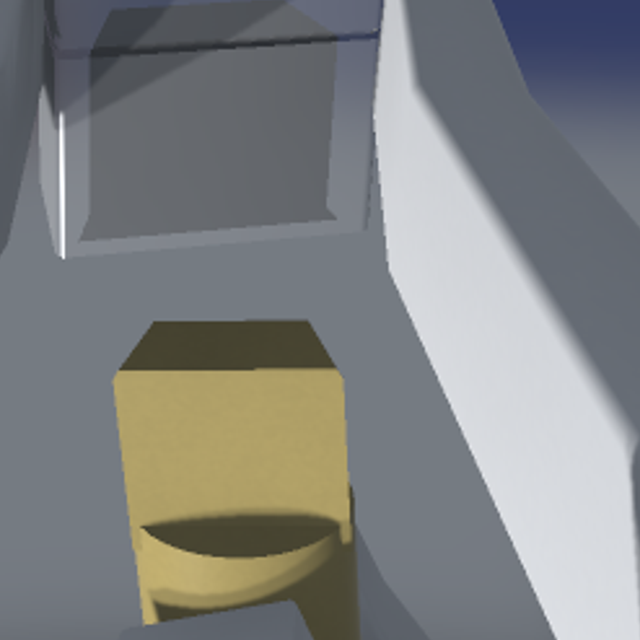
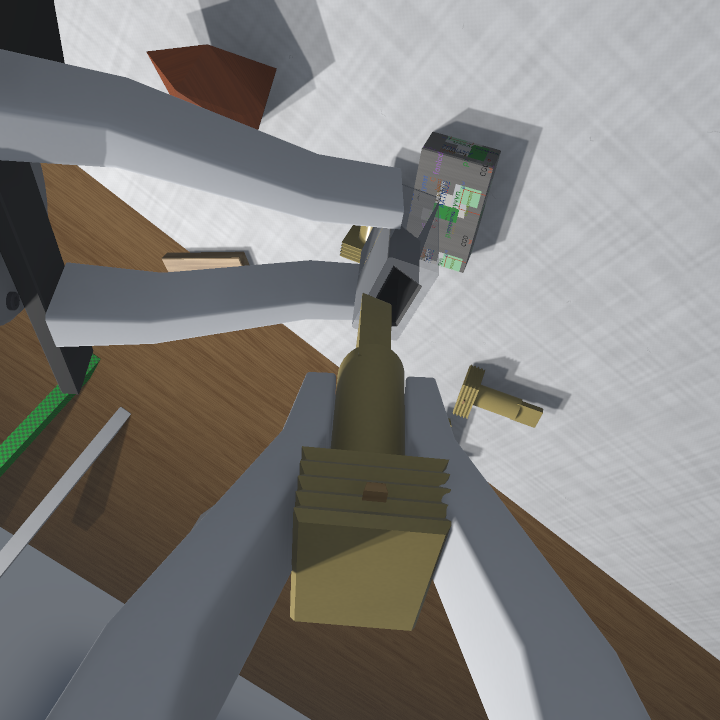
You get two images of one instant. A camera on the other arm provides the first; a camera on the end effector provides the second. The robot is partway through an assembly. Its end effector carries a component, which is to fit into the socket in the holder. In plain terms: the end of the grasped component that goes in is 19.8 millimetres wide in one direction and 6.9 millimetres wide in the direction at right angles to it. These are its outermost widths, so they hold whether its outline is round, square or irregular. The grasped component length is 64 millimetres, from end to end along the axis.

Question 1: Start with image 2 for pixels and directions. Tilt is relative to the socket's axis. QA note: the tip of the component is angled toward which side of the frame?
Left
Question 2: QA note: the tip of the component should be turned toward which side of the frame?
Right
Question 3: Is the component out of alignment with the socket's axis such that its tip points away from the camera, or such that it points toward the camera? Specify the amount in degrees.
away, 6°
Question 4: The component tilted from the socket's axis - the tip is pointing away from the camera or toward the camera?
away
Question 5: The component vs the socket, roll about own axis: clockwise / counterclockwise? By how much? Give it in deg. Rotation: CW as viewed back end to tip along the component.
counterclockwise, 15°
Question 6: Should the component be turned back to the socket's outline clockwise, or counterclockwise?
clockwise
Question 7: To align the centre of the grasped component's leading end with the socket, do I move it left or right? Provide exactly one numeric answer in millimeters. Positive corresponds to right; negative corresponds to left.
4.3
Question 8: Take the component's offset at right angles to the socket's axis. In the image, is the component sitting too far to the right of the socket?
No
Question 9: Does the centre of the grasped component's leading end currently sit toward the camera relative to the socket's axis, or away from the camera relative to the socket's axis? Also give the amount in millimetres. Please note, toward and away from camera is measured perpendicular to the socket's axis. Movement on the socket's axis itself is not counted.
toward, 3.3 mm
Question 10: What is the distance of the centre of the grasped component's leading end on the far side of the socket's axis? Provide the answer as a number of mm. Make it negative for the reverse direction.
-3.3
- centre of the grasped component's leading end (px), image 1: [228, 344]
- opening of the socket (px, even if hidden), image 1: [200, 201]
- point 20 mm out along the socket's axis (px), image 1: [194, 387]
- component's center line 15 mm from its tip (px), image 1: [239, 477]
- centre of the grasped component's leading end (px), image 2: [373, 325]
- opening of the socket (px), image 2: [392, 301]
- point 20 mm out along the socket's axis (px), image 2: [388, 362]
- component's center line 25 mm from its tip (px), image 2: [369, 404]
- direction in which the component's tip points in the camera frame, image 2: [0.04, -0.70, 0.71]
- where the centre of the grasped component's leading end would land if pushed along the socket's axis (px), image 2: [376, 291]
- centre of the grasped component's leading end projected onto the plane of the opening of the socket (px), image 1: [233, 232]
